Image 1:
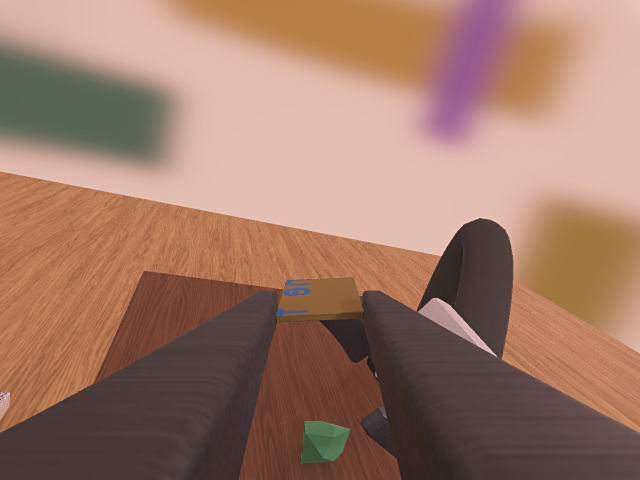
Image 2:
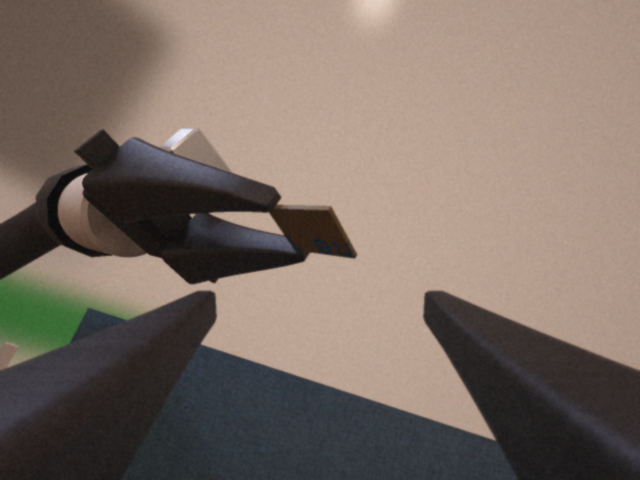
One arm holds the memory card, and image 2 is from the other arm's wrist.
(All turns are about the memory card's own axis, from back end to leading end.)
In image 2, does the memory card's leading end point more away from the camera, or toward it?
Toward
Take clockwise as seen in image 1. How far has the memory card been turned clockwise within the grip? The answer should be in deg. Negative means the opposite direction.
-2.7
